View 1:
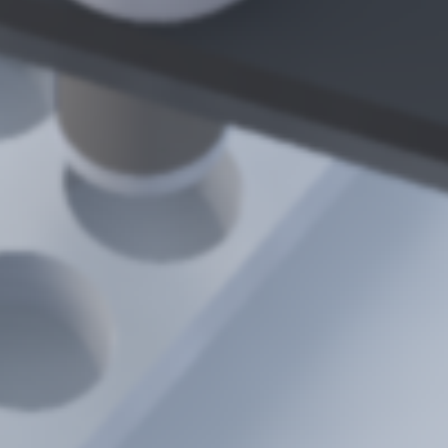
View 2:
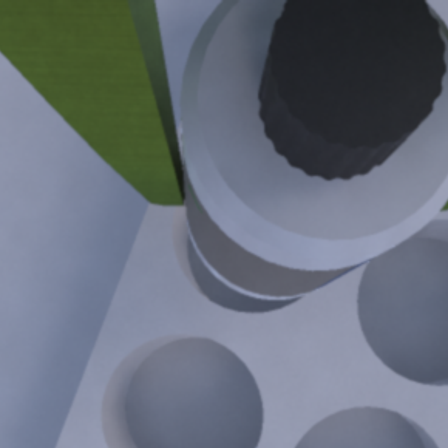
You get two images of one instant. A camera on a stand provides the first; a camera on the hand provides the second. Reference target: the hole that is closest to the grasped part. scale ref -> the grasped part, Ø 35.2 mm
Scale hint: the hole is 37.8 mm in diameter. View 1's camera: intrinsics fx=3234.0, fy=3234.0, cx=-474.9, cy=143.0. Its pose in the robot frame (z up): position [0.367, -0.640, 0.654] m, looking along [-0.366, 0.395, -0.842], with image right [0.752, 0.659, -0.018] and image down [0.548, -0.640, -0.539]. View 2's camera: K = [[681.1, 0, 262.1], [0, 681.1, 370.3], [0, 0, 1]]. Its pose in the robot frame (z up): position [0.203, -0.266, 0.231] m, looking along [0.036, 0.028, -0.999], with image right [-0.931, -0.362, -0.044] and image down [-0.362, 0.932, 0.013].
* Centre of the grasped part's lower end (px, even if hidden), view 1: (142, 130)
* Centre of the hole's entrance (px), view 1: (153, 185)
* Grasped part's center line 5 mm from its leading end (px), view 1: (142, 116)
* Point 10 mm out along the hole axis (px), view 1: (160, 160)
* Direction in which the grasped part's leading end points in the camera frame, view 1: [0.15, 0.58, 0.80]
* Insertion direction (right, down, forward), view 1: [0.02, 0.54, 0.84]
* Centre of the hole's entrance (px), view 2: (253, 230)
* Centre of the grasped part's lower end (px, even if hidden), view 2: (273, 213)
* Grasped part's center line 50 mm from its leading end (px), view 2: (319, 131)
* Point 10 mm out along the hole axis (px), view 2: (251, 221)
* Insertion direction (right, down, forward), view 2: [0.04, -0.01, 1.00]
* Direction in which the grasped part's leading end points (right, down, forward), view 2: [-0.10, -0.02, 0.99]
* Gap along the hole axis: 19 mm
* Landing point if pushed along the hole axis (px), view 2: (276, 231)
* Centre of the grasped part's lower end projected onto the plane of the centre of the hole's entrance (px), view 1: (129, 178)
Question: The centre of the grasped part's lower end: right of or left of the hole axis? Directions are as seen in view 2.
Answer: Right
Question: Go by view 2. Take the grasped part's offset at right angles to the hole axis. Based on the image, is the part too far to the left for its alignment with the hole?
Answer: No
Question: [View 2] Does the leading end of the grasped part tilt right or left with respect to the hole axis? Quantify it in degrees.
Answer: Left, 8°
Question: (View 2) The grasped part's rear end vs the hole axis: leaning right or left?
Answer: Right
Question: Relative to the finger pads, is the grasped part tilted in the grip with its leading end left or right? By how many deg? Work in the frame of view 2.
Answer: Left, 8°
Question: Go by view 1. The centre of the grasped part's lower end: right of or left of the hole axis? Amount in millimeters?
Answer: Left, 5 mm
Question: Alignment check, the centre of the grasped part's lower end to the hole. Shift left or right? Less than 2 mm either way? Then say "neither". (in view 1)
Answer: Right
